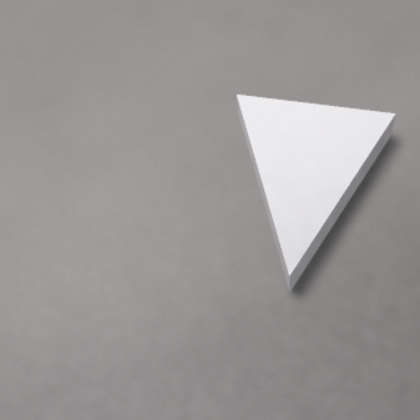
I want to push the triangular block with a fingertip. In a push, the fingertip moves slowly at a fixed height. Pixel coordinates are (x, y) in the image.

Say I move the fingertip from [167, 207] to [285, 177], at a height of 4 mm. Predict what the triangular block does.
It slides along with almost no turn.
